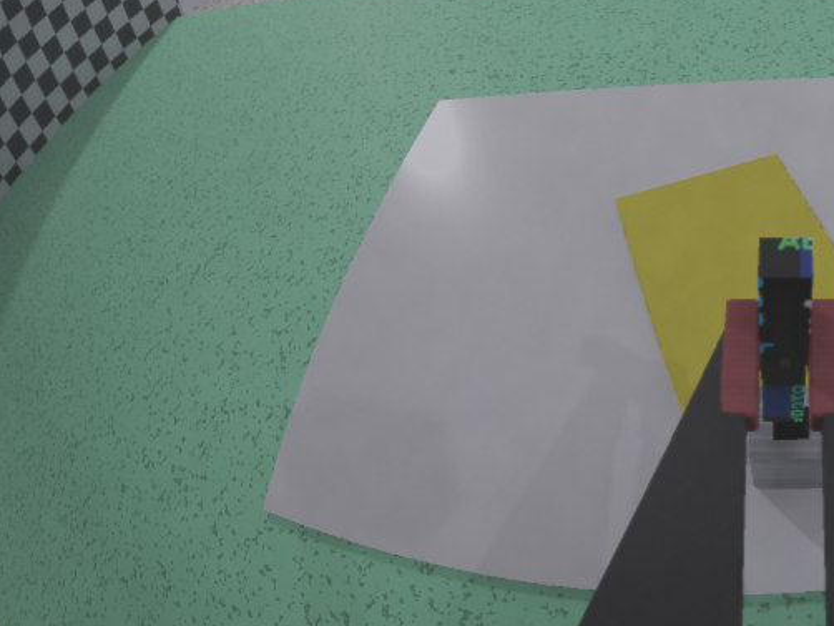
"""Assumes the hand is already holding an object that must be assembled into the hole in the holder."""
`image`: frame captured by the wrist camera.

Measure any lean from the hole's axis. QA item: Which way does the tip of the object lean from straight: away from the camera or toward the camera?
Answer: The tip leans 4° toward the camera.
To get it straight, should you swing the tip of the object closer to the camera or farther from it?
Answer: farther
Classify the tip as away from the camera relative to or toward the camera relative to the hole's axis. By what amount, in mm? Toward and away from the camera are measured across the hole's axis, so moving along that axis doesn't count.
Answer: Toward, 0.6 mm
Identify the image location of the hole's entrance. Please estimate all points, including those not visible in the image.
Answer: (791, 422)
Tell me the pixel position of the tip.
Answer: (782, 404)
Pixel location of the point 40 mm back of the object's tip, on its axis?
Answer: (785, 283)
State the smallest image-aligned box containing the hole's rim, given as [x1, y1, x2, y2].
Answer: [772, 406, 810, 439]
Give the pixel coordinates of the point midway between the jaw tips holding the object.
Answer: (784, 309)
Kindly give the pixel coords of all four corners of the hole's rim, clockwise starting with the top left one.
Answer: (772, 406), (809, 406), (810, 439), (772, 439)
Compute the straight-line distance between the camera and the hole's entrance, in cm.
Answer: 13.3 cm
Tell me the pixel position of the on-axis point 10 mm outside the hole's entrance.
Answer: (791, 405)
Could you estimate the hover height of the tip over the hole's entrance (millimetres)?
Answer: 11.9 mm
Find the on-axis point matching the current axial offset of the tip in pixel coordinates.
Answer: (791, 402)
